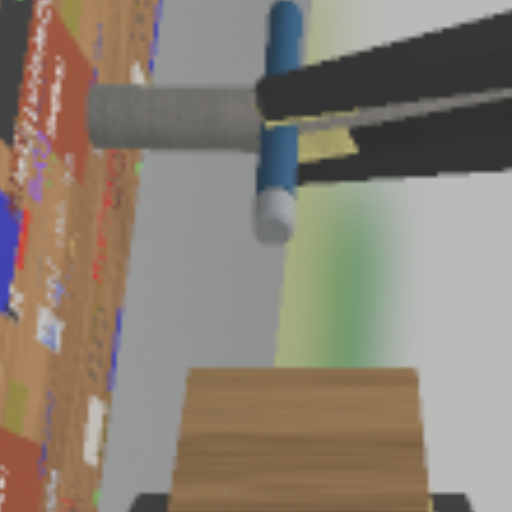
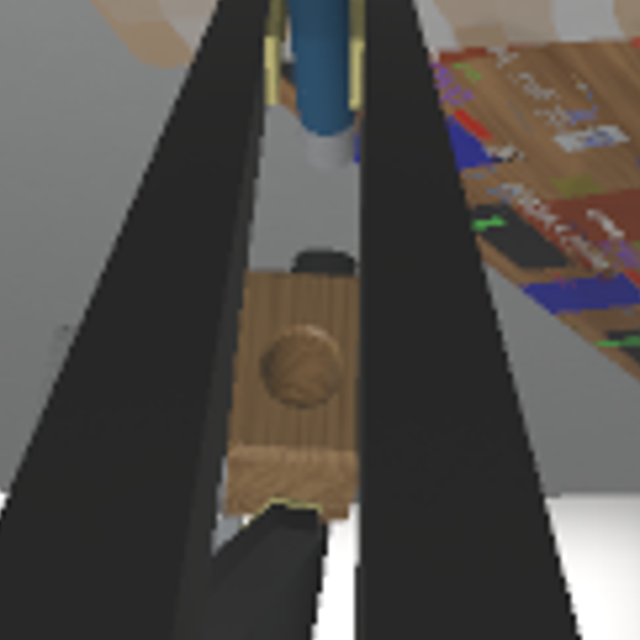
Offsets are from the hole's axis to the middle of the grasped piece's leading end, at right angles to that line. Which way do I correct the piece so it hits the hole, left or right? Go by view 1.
right
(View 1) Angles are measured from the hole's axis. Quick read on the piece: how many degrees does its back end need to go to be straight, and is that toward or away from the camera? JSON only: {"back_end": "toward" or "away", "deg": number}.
{"back_end": "away", "deg": 7}
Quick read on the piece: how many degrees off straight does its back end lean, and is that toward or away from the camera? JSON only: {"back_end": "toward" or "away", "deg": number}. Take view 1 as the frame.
{"back_end": "toward", "deg": 7}
